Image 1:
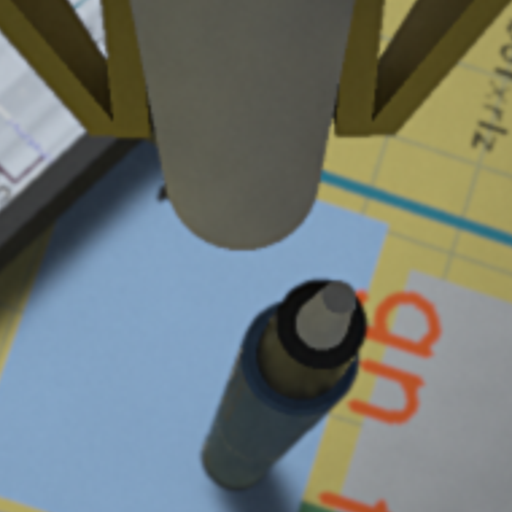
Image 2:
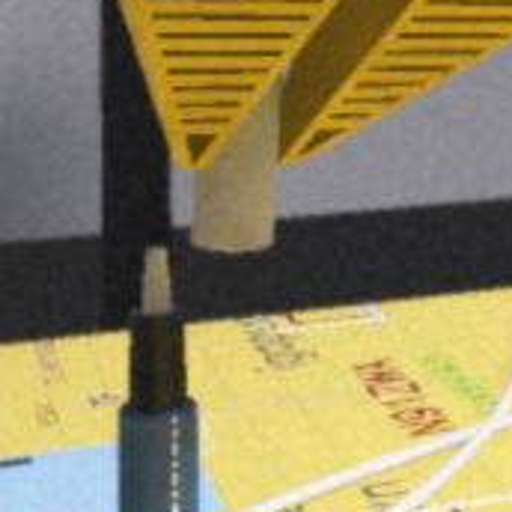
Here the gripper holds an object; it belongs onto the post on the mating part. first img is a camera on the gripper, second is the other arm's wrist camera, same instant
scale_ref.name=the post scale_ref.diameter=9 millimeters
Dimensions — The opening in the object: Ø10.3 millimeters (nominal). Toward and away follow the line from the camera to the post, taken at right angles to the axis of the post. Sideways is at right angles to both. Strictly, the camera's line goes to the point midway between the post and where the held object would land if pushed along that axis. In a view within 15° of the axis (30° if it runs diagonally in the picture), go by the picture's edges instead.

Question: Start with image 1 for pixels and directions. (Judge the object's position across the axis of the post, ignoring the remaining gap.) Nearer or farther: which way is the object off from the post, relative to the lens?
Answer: Farther
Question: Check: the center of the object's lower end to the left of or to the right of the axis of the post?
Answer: left
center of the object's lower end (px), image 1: (242, 177)
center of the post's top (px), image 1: (339, 297)
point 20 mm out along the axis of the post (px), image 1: (389, 219)
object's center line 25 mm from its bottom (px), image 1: (242, 24)
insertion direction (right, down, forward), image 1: [-0.07, 0.13, 0.99]
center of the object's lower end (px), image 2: (231, 243)
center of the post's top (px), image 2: (156, 248)
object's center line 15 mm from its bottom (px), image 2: (237, 146)
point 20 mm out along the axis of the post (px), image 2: (155, 120)
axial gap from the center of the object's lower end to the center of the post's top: 1 mm
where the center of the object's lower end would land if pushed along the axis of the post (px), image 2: (231, 250)
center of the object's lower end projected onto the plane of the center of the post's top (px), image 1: (241, 182)
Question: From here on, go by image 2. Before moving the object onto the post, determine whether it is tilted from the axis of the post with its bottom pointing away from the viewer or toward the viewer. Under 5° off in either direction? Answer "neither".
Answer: neither
